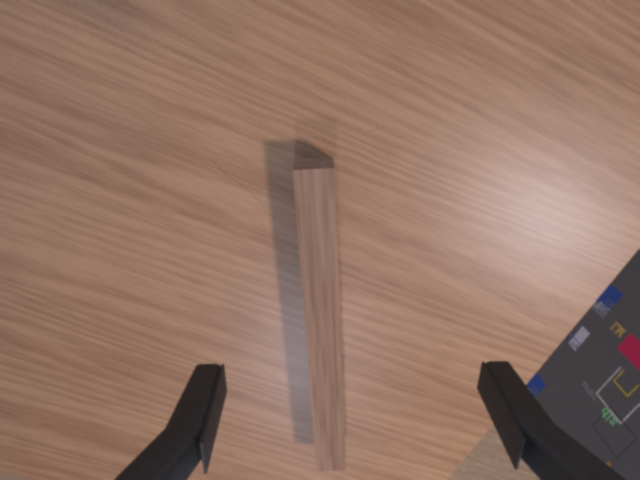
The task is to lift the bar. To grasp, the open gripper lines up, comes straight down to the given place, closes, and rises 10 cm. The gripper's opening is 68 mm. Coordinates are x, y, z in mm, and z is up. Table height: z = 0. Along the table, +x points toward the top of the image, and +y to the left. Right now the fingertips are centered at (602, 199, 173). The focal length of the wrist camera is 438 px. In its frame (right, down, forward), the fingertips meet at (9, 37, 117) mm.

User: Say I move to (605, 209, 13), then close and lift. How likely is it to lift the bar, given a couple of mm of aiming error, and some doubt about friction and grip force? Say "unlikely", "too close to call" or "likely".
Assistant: likely

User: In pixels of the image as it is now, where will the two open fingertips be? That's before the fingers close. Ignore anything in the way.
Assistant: (257, 186) and (371, 186)

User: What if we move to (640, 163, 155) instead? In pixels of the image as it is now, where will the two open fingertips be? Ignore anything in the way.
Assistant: (359, 220) and (609, 218)

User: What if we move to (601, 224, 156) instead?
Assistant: (152, 344) and (377, 342)
